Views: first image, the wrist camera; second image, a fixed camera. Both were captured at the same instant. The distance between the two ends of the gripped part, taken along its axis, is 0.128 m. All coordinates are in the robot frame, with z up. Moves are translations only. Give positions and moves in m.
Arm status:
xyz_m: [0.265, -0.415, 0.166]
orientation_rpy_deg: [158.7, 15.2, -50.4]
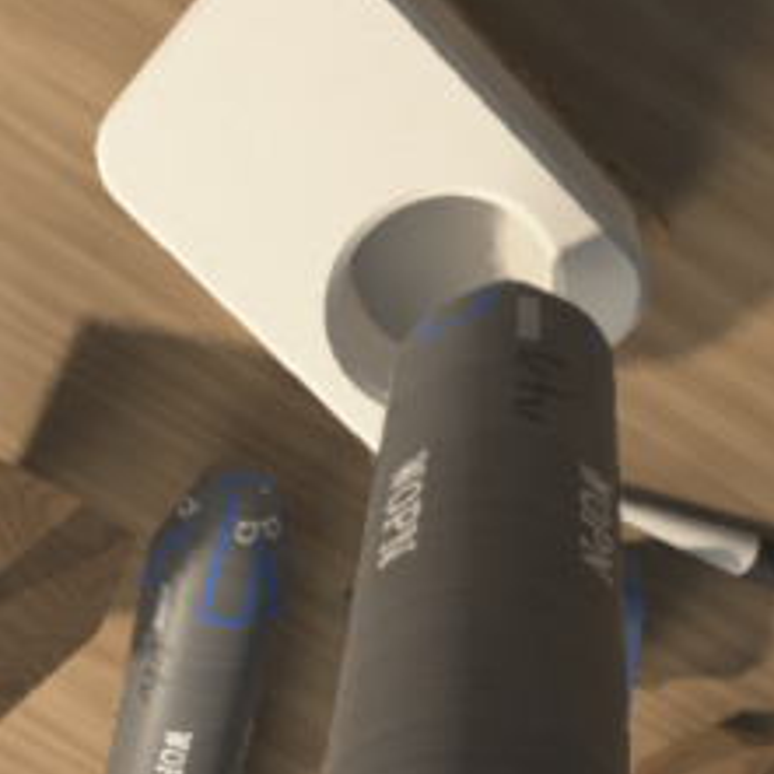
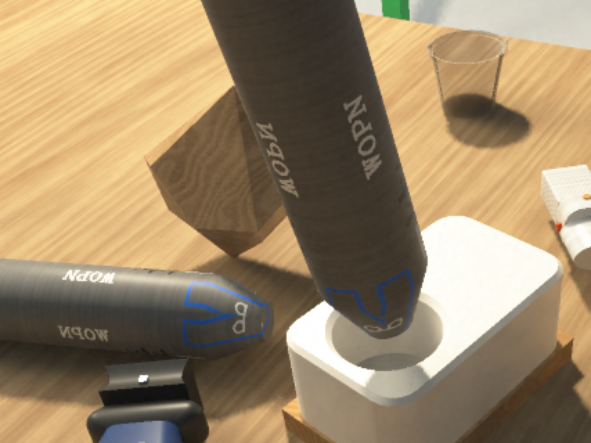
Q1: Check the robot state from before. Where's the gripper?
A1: [0.265, -0.415, 0.166]
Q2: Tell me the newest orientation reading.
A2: [158.7, 15.2, -50.4]
